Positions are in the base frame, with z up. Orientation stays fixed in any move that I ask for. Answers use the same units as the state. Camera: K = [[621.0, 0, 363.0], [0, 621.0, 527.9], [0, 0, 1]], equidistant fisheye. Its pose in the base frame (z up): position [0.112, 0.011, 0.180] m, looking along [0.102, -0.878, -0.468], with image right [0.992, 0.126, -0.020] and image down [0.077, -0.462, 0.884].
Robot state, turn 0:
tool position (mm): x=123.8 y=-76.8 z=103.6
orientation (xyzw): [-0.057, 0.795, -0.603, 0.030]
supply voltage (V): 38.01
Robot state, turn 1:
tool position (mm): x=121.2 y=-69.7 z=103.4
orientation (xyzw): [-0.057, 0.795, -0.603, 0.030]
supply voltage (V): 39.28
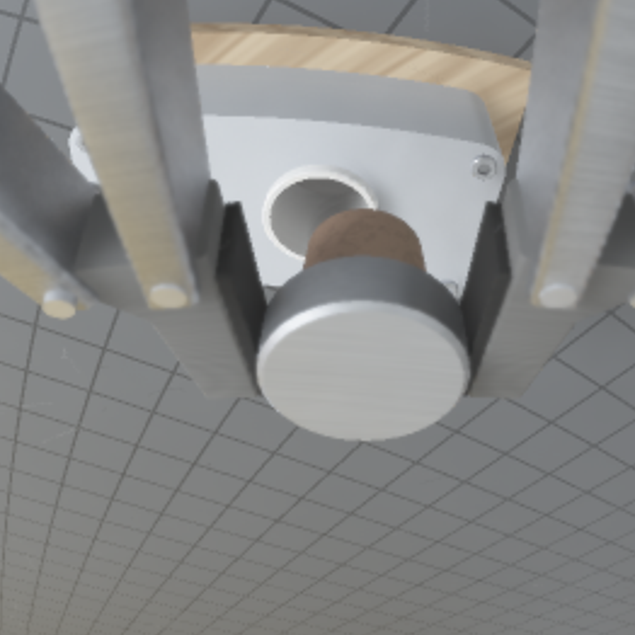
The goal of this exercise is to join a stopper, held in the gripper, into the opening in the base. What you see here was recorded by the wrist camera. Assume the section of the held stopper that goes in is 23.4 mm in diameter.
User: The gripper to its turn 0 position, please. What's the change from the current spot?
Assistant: x=2.6 y=-7.1 z=0.2

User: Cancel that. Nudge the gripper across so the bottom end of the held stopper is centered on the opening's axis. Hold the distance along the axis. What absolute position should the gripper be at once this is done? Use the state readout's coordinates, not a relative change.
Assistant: x=112.0 y=-82.3 z=103.4
